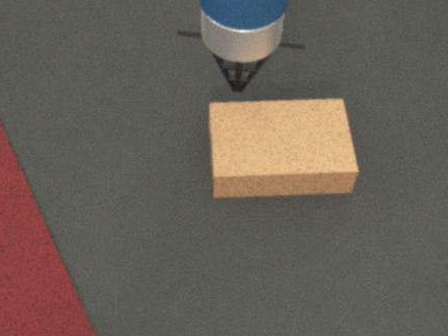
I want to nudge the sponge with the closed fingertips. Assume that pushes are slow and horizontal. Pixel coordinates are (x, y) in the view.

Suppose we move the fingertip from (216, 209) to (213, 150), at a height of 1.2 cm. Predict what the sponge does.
It slides, and turns clockwise by about 25° (seen from above).
